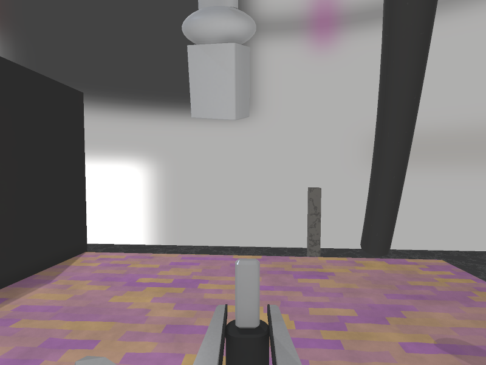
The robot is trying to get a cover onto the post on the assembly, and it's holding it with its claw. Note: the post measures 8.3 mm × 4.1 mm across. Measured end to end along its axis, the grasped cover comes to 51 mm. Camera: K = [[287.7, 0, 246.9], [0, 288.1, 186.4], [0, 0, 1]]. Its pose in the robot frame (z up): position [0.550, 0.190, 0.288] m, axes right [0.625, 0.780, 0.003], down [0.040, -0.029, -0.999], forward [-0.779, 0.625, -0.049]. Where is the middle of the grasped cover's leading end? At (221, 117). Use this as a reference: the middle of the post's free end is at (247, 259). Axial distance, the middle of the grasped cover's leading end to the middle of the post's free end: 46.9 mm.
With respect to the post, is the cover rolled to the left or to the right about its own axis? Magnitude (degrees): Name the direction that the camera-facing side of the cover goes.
left, 23°
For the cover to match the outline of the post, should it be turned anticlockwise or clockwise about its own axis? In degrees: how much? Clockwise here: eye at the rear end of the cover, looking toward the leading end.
anticlockwise, 23°
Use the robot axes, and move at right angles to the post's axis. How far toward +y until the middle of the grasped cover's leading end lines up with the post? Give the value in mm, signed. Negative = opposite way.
6.1
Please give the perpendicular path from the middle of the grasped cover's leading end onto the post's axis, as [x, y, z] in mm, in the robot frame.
[6.1, 6.1, 0.0]
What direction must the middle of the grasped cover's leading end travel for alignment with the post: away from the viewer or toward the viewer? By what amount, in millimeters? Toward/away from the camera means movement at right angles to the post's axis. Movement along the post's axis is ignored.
toward, 1.3 mm
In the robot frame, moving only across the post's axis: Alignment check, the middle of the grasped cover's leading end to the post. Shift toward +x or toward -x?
+x
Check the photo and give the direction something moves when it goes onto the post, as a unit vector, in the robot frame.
[-0.02, 0.02, -1.00]
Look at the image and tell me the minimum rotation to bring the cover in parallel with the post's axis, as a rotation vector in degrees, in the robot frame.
[-9, -12, 0]
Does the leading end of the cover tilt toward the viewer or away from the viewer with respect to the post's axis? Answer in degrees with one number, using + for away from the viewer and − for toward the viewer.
15
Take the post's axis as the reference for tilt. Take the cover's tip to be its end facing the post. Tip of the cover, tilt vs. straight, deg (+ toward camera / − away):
-15°
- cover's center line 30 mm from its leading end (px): (218, 11)
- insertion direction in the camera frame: [0.00, 1.00, 0.08]
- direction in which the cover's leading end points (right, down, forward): [0.00, 0.94, 0.34]
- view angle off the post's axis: 71°
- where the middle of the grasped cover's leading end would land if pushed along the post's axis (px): (222, 258)
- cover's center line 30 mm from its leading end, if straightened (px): (220, 21)
